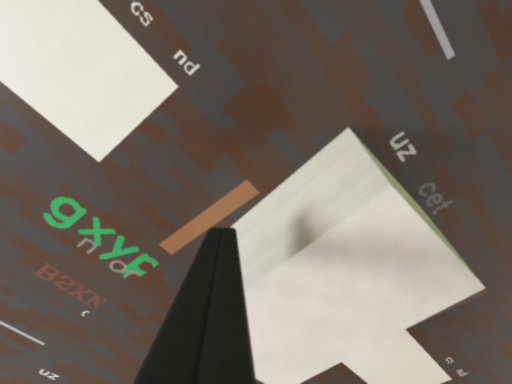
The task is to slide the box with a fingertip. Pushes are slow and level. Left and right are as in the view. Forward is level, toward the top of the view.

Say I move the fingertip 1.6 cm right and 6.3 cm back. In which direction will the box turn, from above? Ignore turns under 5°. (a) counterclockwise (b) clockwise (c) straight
a

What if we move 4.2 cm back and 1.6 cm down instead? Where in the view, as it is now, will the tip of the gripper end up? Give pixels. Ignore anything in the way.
[229, 272]

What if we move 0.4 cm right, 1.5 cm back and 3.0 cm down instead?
[236, 218]

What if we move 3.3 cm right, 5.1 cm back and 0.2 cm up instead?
[294, 313]

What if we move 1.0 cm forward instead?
[221, 211]

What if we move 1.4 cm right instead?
[256, 230]

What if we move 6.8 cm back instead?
[229, 331]
